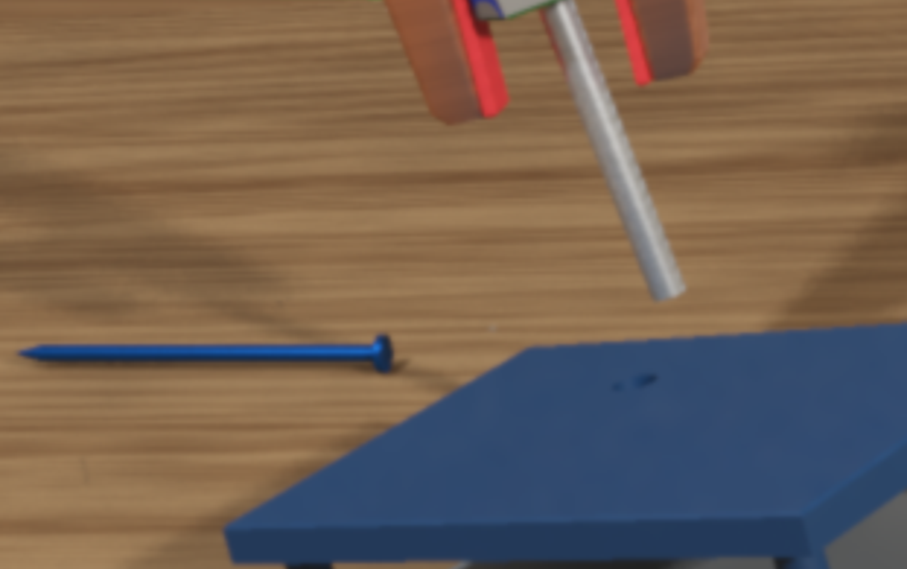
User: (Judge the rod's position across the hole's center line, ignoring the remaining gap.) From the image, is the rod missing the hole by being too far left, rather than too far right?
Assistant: No

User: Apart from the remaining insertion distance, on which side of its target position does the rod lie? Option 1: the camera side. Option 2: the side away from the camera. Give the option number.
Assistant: 2

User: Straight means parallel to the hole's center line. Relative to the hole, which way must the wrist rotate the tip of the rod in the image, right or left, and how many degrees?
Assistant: Left, 7 degrees

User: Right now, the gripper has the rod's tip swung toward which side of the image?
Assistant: Right
